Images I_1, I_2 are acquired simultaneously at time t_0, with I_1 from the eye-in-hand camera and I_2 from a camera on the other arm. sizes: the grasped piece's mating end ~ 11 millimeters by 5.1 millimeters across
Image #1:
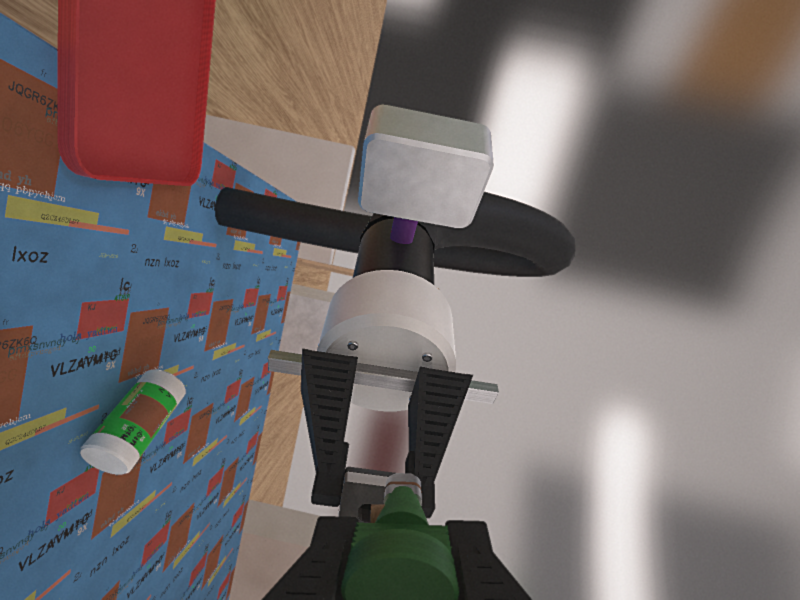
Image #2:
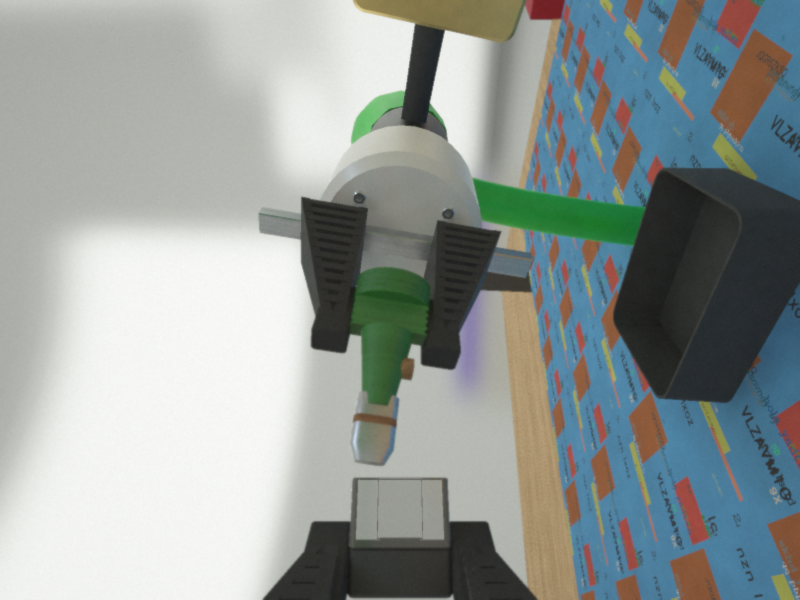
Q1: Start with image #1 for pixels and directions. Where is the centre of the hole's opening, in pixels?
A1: x=375, y=513

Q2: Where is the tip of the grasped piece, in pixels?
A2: x=403, y=478

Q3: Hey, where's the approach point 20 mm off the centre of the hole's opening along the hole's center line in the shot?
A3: x=378, y=537

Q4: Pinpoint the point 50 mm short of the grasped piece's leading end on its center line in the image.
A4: x=400, y=578

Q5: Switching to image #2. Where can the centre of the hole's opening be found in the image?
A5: x=399, y=478

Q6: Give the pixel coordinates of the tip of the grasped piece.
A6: x=369, y=463

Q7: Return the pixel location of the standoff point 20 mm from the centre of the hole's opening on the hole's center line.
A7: x=399, y=401

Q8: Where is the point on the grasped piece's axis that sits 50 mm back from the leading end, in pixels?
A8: x=393, y=293

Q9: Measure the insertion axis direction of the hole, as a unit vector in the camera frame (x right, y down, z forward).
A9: [0.00, 0.90, -0.43]

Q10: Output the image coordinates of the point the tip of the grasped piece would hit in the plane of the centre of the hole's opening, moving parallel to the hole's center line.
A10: x=368, y=477

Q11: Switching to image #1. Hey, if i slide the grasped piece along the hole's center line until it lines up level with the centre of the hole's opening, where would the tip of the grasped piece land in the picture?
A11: x=402, y=476

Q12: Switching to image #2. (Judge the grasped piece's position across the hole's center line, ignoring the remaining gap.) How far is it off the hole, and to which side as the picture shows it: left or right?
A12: 7.6 mm to the left

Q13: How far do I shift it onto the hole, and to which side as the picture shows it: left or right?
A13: 7.6 mm to the right

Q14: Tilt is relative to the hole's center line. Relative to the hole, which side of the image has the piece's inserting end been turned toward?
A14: Left

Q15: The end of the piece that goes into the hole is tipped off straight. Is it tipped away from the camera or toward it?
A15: toward

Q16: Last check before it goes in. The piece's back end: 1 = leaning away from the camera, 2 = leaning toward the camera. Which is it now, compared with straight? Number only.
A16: 1

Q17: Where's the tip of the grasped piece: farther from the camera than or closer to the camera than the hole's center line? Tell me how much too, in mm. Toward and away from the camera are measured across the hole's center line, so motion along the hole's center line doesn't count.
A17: Closer, 12.2 mm

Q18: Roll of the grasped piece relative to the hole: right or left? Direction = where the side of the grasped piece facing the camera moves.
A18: Right

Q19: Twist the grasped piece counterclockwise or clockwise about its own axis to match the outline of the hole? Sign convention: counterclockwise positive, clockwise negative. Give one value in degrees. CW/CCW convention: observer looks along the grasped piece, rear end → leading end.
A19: -8
